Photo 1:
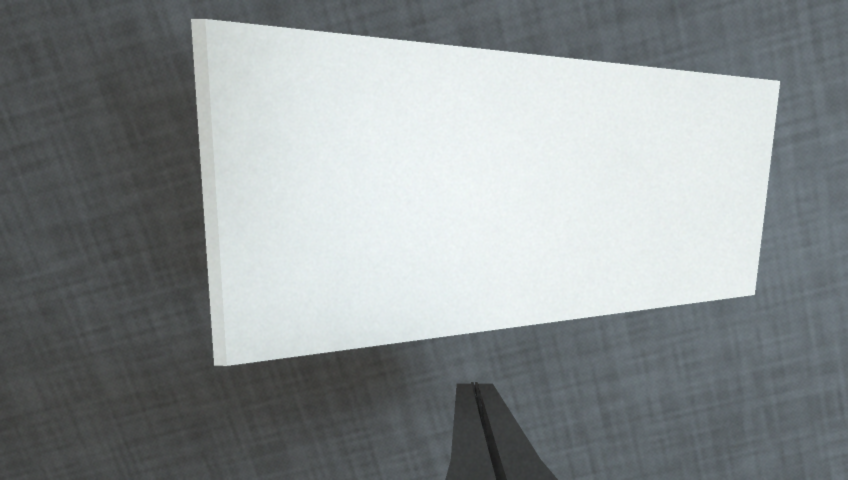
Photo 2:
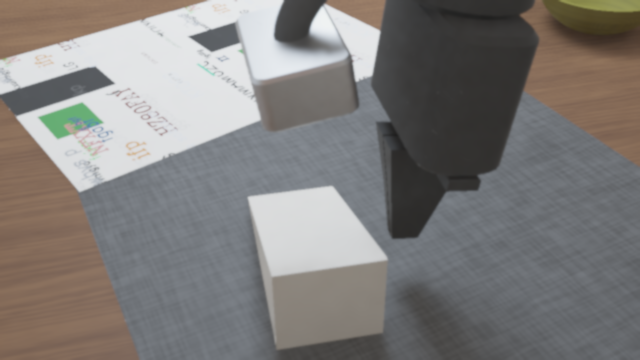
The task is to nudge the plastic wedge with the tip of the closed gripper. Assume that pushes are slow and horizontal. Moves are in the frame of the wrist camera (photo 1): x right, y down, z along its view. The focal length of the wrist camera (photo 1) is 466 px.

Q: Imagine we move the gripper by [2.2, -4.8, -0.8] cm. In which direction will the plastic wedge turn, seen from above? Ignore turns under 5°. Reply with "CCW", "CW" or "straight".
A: CCW
